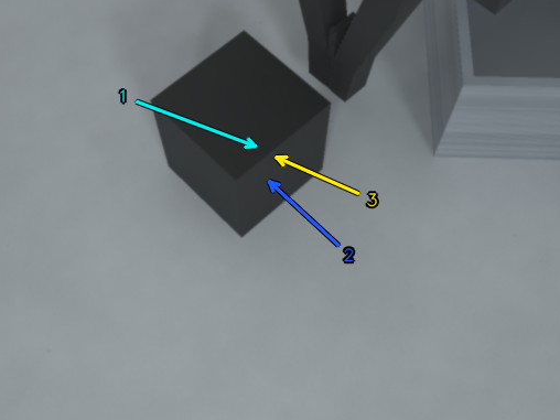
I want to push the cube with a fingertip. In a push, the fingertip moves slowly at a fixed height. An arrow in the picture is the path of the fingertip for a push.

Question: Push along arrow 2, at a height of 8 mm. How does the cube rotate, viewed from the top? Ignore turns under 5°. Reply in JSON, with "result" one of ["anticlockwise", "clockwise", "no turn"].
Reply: {"result": "no turn"}
